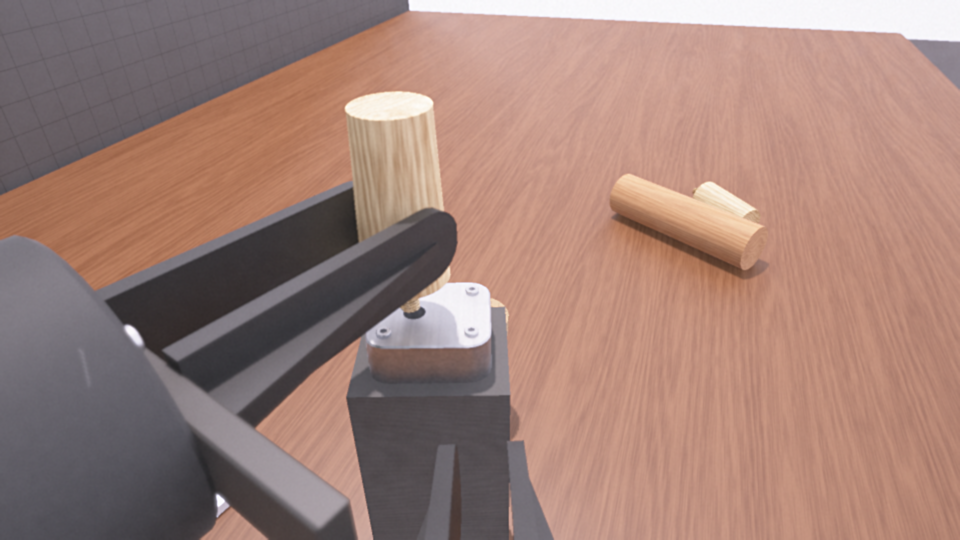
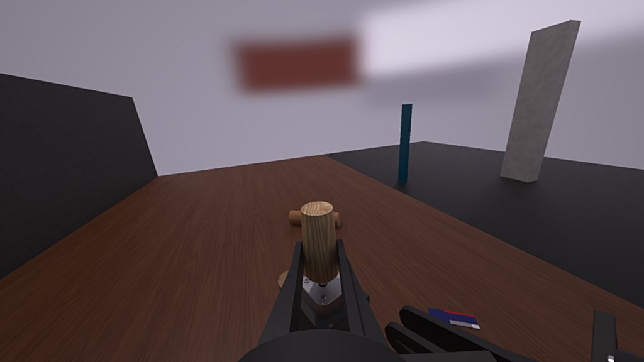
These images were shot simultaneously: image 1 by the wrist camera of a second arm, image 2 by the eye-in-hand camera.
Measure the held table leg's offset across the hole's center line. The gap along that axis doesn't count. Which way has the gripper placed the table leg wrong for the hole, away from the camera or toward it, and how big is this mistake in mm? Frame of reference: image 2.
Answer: Toward the camera, 1.7 mm.
